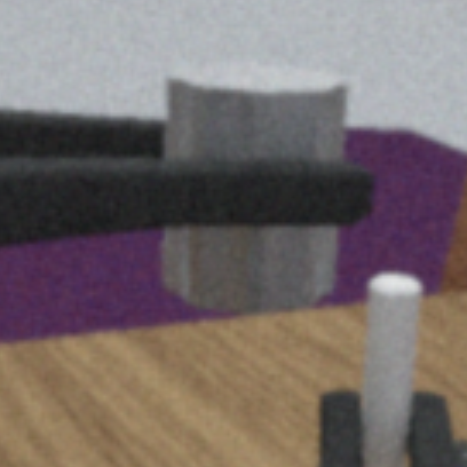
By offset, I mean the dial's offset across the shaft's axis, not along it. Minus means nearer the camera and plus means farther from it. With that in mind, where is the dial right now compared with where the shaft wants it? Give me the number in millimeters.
-5.0 mm
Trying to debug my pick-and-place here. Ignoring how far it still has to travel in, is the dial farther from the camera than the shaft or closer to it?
Closer
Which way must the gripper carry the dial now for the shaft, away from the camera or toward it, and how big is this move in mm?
Away from the camera, 5.0 mm.
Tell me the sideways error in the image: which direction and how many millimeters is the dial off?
Left, 17.0 mm
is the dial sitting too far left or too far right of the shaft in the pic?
too far left
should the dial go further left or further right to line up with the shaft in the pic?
further right
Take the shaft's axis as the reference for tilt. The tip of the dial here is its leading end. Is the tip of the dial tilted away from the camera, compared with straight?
Yes
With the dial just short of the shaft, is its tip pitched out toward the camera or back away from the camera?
Back away from the camera
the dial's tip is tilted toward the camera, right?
no
